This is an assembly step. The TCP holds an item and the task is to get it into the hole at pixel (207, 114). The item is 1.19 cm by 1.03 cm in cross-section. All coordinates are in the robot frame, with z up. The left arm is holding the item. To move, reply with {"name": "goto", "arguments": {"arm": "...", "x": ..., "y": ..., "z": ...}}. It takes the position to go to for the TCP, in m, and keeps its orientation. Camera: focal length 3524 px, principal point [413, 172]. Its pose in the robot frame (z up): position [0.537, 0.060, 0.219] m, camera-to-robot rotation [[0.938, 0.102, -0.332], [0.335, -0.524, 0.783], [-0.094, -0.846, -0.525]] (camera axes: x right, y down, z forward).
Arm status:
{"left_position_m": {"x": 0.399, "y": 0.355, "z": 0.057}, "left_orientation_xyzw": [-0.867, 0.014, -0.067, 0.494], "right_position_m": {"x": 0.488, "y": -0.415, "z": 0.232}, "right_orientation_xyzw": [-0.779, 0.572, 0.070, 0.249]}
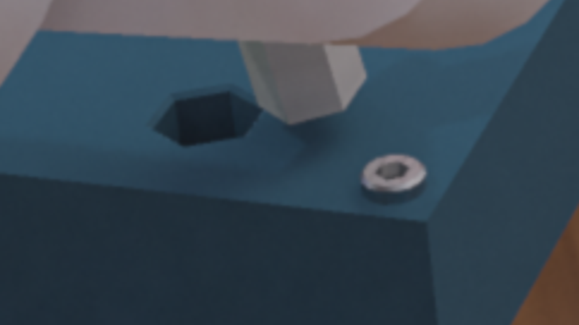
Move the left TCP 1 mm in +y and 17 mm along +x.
{"name": "goto", "arguments": {"arm": "left", "x": 0.416, "y": 0.356, "z": 0.057}}
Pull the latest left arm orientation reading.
[-0.867, 0.014, -0.067, 0.494]
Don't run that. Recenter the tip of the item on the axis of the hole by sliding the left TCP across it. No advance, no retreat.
{"name": "goto", "arguments": {"arm": "left", "x": 0.386, "y": 0.355, "z": 0.057}}
